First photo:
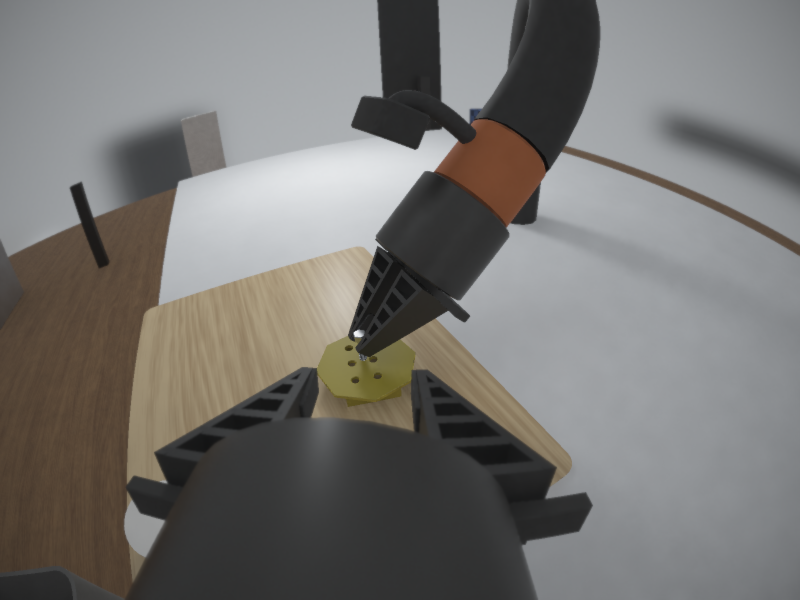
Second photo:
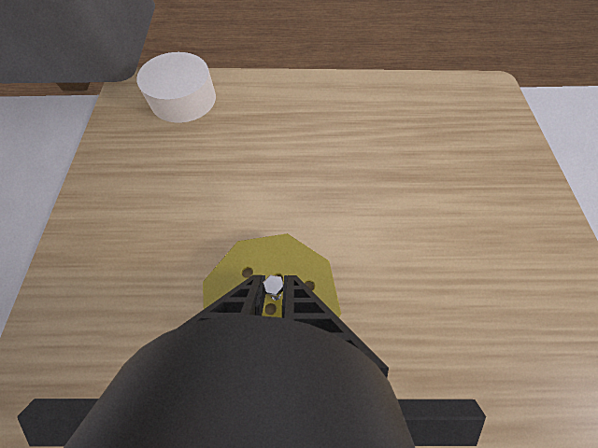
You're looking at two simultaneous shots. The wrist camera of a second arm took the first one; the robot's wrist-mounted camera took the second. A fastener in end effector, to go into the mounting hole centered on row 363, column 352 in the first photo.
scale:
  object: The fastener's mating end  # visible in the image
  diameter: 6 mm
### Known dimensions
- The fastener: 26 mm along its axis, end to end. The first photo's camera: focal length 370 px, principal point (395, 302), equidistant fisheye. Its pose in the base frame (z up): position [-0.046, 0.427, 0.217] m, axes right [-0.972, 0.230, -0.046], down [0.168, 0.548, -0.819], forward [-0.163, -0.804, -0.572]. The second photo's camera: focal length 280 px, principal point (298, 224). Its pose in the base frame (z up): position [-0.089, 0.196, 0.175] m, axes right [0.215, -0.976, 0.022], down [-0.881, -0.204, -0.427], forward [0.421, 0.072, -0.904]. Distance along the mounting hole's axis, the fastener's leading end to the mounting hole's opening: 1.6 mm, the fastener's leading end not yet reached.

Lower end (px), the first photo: (363, 358)
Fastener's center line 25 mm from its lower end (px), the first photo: (359, 334)
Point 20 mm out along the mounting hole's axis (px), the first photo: (348, 344)
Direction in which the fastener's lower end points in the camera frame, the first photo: [0.04, 0.82, 0.57]
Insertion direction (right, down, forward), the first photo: [0.05, 0.82, 0.57]
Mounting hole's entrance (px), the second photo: (277, 279)
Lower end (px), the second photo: (275, 295)
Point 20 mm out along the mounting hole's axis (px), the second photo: (275, 269)
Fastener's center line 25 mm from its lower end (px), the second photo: (273, 285)
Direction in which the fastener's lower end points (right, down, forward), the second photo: [-0.03, 0.42, 0.91]
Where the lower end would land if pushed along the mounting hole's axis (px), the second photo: (275, 295)
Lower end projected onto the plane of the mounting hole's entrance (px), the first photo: (363, 359)
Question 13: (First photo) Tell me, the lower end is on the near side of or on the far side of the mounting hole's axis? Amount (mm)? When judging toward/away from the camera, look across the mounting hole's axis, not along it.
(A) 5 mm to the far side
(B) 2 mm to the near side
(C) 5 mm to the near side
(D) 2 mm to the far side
D
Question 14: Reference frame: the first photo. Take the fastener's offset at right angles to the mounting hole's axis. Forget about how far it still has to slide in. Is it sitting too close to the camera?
No
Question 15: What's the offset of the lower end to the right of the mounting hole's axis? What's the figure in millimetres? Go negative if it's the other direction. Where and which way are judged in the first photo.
9
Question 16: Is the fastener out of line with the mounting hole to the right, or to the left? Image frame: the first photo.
right
